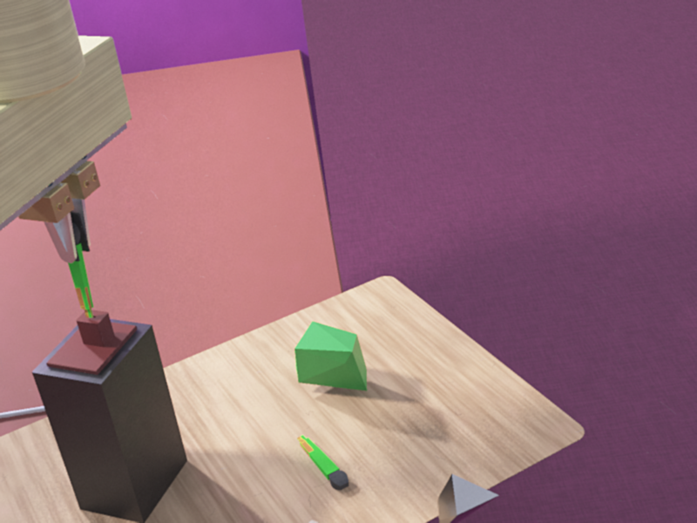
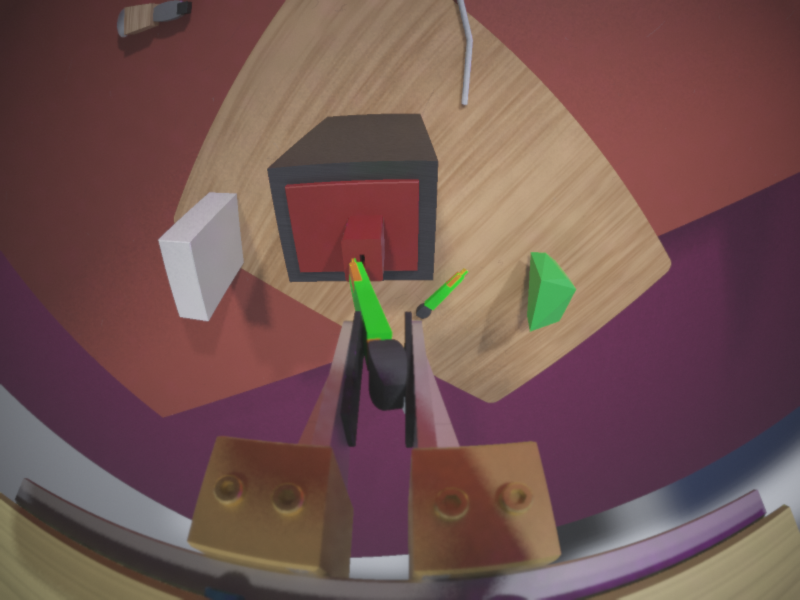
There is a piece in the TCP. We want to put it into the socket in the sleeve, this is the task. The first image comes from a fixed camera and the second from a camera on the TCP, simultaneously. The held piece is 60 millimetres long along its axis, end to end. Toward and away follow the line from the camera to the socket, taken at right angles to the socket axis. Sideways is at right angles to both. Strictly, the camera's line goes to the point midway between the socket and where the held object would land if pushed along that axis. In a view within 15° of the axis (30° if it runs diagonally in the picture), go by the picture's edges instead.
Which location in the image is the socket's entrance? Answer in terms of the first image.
(92, 316)

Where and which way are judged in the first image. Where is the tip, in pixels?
(89, 317)

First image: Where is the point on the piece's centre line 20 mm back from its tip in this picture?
(82, 286)

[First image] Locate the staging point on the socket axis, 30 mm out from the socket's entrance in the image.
(79, 275)

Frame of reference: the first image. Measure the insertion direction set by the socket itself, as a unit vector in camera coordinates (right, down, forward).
[0.11, 0.84, 0.53]

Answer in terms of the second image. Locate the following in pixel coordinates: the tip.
(353, 265)

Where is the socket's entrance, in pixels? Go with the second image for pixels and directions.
(362, 261)

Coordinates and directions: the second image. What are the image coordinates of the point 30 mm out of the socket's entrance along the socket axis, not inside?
(352, 323)

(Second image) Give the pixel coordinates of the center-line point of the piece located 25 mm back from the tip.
(364, 302)

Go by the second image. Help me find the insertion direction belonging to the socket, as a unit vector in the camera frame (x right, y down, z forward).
[0.00, -0.62, 0.79]

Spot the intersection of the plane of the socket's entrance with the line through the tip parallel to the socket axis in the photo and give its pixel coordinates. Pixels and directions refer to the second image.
(353, 262)

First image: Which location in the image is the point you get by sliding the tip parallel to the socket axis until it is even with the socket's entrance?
(90, 319)

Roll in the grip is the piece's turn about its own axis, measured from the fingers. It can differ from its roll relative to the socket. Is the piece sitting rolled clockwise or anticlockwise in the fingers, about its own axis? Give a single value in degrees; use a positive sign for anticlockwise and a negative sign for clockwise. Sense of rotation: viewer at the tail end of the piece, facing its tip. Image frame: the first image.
-3.4

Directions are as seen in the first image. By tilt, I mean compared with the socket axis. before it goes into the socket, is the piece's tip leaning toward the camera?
yes

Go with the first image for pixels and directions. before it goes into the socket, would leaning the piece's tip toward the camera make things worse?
yes

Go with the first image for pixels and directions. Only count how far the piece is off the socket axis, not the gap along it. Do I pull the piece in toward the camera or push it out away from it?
Push it out away from the camera, 3 mm.

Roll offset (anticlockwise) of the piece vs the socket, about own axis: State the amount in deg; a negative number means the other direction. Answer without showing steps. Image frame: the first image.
-5.1

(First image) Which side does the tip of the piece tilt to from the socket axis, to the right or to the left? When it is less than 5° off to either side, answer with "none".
none

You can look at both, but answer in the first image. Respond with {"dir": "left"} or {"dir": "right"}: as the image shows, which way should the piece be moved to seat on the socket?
{"dir": "right"}

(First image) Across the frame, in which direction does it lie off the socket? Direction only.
left

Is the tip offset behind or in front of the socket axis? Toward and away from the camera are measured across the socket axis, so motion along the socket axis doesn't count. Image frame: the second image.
behind

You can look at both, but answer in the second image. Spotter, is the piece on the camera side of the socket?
No

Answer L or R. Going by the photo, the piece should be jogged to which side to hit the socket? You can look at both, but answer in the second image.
R

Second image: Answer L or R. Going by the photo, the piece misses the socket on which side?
L
